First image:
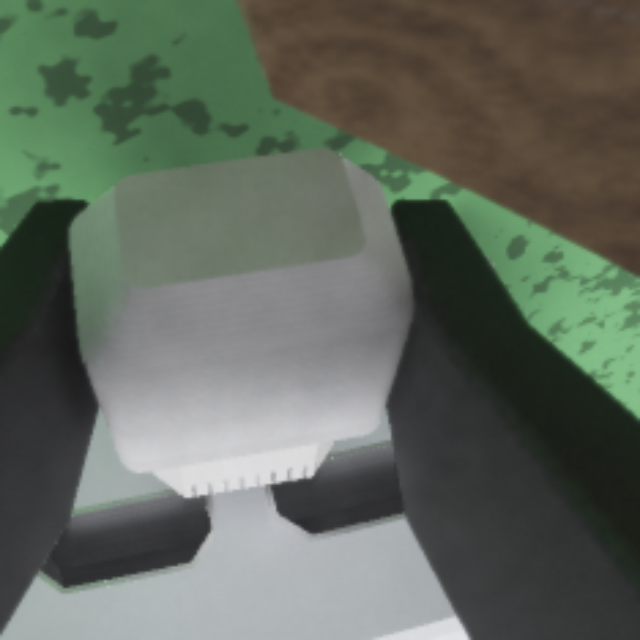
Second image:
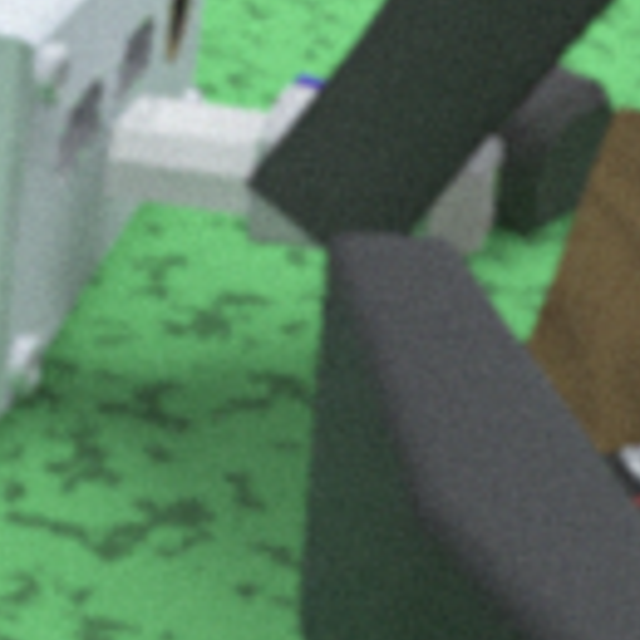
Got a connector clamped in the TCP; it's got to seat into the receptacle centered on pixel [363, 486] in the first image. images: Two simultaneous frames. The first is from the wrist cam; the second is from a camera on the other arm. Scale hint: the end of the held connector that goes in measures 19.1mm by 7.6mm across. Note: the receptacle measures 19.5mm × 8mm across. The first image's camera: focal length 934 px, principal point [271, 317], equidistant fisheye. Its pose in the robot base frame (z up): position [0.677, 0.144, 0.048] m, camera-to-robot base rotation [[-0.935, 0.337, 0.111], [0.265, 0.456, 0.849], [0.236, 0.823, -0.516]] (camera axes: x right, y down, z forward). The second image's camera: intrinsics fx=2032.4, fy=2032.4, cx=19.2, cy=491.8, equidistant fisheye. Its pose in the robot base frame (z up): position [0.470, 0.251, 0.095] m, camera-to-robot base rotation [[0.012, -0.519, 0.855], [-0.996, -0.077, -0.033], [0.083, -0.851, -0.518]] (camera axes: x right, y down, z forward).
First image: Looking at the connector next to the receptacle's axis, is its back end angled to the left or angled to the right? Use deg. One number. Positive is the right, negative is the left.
+1

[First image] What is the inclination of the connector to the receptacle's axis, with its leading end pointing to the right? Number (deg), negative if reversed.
-1

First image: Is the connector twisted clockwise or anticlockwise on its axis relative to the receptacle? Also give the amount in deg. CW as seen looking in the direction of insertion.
Clockwise, 3 degrees

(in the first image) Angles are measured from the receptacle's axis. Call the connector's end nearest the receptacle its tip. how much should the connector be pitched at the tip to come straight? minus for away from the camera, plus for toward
+3°

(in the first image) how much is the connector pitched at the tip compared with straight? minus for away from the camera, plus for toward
-3°

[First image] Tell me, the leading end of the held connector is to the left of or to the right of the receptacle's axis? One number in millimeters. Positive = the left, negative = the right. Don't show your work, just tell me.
+13.1

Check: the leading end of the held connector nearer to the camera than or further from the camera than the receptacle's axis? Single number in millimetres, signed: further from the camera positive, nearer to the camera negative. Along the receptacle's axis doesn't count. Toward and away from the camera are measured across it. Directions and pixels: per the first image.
+1.5

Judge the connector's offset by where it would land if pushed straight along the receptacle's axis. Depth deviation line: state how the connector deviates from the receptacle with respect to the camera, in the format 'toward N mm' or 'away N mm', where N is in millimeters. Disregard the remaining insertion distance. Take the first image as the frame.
away 1.5 mm
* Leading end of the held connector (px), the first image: [243, 454]
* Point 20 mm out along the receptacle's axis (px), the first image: [383, 403]
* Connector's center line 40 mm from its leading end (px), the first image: [238, 246]
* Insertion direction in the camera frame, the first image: [0.00, 0.53, 0.85]
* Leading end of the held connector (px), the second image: [124, 140]
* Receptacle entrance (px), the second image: [81, 124]
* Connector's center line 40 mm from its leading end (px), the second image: [459, 189]
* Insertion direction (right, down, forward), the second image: [-0.96, -0.22, 0.20]
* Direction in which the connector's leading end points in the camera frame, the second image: [-0.96, -0.17, 0.23]
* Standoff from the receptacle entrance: 2.7 mm
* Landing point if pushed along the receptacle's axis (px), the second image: [102, 136]
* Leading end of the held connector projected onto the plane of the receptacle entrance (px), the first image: [244, 464]
